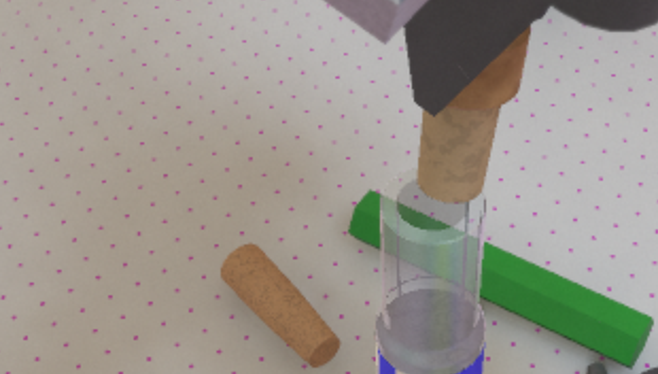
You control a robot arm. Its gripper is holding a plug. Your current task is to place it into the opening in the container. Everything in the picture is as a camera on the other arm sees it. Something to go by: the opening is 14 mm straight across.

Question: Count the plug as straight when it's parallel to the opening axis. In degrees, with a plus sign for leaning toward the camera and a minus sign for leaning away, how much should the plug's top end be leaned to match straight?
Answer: +8°
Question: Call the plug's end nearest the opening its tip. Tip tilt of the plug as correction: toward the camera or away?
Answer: As correction, the tip should be tilted 8° away from the camera.
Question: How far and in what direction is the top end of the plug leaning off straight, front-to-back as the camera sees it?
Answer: 8° away from the camera
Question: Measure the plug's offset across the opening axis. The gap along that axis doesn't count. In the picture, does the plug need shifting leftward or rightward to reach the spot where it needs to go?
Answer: It needs shifting leftward.
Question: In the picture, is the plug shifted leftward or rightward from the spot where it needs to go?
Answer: It's shifted rightward.
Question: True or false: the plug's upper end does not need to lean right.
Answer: true
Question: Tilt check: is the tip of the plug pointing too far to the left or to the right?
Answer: left
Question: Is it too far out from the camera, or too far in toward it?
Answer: Too far in toward the camera, 3.4 mm.
